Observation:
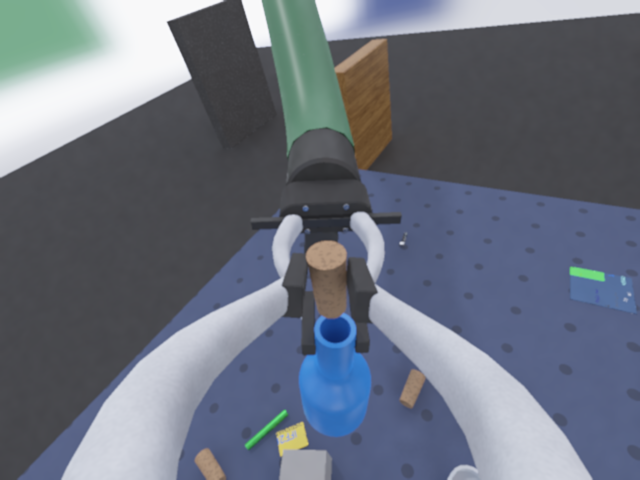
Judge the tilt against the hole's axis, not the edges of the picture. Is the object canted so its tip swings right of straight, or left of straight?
Right
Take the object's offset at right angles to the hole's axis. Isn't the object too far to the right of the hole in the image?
No
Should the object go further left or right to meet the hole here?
right
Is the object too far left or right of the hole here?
left
